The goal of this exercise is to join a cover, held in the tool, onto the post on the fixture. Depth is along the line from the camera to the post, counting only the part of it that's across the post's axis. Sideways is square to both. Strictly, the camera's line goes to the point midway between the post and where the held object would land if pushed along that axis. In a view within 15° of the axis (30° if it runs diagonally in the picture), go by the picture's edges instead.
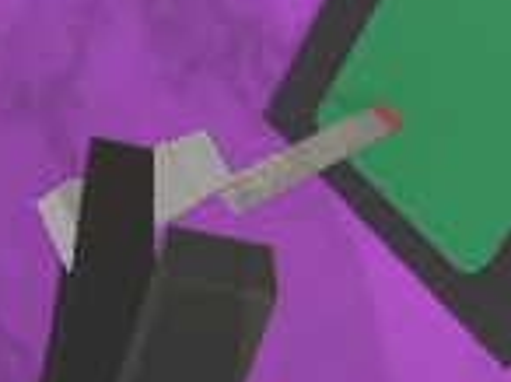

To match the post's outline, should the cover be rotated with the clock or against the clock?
against
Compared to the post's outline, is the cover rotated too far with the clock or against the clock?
with
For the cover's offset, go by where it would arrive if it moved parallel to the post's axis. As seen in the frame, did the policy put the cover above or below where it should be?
Above
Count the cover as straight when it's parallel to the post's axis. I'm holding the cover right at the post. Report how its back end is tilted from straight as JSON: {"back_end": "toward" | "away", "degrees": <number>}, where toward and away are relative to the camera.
{"back_end": "toward", "degrees": 15}
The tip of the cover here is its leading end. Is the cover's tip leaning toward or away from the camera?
It's leaning away from the camera.
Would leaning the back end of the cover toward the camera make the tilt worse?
Yes
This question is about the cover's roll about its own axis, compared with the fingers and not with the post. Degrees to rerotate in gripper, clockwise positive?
-29°
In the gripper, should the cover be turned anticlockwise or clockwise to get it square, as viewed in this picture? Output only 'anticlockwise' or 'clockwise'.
anticlockwise
